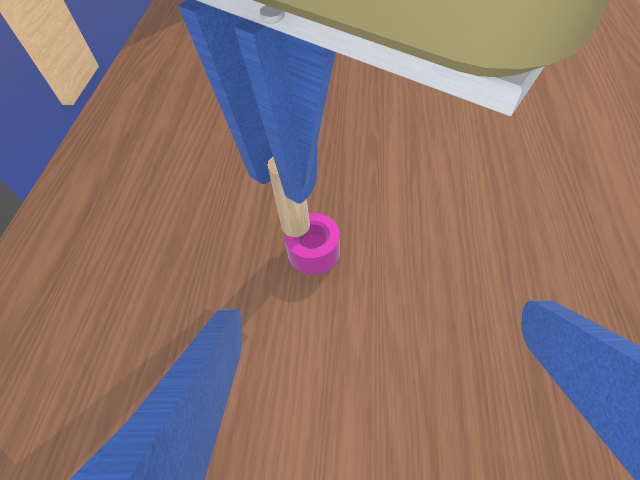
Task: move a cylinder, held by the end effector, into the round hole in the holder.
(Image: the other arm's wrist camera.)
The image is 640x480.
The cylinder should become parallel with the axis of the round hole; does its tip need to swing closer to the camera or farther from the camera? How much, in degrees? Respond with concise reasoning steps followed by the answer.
If it were straight, the cylinder would be seen about 37° from end-on
It's seen about 39° from end-on
Its tail end leans 39 - 37 = 2° farther from the camera, so its tip points closer to the camera
Answer: 2° farther
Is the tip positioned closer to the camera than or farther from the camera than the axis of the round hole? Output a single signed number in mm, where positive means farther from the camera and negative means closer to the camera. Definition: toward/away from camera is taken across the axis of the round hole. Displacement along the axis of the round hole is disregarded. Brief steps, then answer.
Tip at (295, 225), round hole at (311, 234)
Gap along the axis ≈ 0.5 mm
Pushed straight in, it lands at (295, 226)
Its miss has a component of 10.5 px farther from the camera
Scale that way ≈ 1.86 px/mm
Offset = 10.5 / 1.86 = 5.6 mm
Answer: 5.6
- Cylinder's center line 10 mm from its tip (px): (293, 210)
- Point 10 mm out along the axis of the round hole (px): (310, 220)
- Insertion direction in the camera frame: [0.06, 0.56, 0.82]
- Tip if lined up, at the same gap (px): (311, 233)
